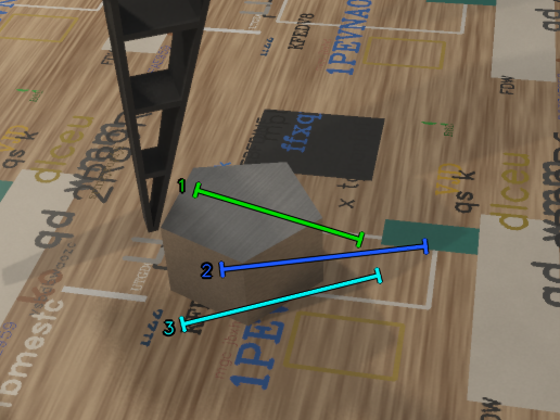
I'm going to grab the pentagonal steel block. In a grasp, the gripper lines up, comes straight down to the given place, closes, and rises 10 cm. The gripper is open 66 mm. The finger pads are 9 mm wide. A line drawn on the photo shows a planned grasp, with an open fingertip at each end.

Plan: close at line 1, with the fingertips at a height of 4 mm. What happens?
It slips out as the fingers close.
